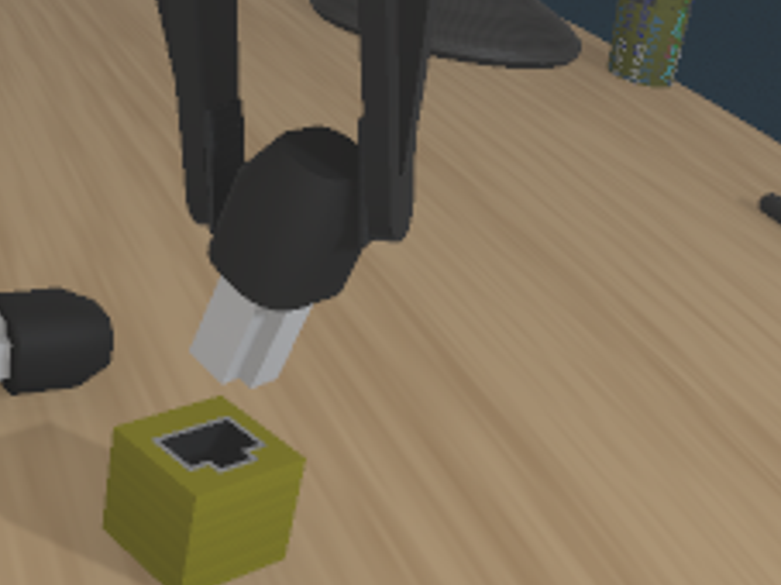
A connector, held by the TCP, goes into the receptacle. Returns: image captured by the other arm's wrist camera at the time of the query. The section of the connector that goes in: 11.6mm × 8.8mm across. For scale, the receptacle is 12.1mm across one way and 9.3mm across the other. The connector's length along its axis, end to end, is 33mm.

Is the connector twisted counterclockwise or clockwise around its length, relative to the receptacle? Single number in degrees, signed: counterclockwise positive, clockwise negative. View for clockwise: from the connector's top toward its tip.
+6
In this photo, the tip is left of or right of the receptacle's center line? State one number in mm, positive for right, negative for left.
+2
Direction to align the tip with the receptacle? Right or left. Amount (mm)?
Left, 2 mm
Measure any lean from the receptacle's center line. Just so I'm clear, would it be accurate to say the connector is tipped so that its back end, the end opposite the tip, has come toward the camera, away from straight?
Yes
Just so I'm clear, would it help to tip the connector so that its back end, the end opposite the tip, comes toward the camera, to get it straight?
No
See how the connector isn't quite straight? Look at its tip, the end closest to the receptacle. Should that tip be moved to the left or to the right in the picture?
Right
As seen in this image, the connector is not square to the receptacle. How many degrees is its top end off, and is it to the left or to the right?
12 degrees, to the right
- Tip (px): x=235, y=357
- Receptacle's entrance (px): x=209, y=442
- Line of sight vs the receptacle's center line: 58°
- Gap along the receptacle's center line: 13 mm
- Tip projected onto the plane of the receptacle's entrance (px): x=222, y=443
